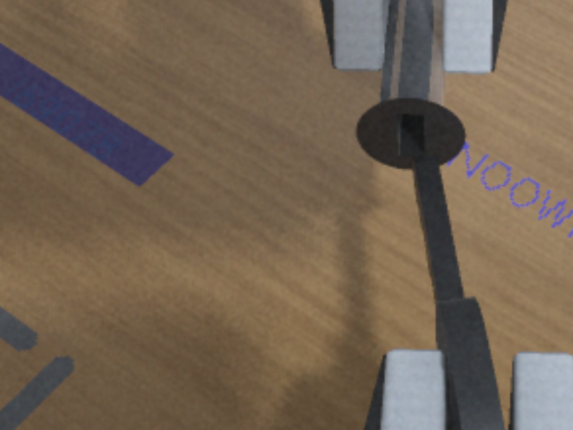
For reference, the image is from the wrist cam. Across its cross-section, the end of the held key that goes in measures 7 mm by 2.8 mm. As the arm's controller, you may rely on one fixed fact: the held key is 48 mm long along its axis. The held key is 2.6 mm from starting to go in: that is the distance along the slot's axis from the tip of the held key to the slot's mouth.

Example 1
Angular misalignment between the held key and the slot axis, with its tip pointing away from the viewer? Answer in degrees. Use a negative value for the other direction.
1
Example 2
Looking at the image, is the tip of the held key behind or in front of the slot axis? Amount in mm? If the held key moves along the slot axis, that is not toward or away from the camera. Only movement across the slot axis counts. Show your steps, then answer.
Tip at (423, 161), slot at (410, 135)
Gap along the axis ≈ 2.6 mm
Pushed straight in, it lands at (424, 144)
Its miss has a component of 8.6 px away from the viewer
Scale that way ≈ 5.47 px/mm
Offset = 8.6 / 5.47 = 1.6 mm
Answer: Behind, 1.6 mm
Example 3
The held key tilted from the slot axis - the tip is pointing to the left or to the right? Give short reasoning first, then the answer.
Tip at (423, 161)
30 mm back along its center line: (463, 384)
If it were straight, that would be at (408, 388)
The difference has a component of 54.2 px to the right
At about 9.85 px/mm, that's 54.2 / 9.85 = 5.5 mm
Its tail end leans asin(5.5 / 30) = 11° that way, so its tip points to the left
Answer: Left
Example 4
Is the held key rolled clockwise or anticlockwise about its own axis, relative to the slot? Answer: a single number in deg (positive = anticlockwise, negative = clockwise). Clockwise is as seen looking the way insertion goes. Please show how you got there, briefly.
Across its tip, its midline runs from (411, 163) to (435, 160)
Matched to the slot, that would run from (411, 163) to (435, 160)
So it's rolled about 0°
Answer: 0
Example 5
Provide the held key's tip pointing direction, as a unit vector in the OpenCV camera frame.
[-0.16, -0.74, 0.65]
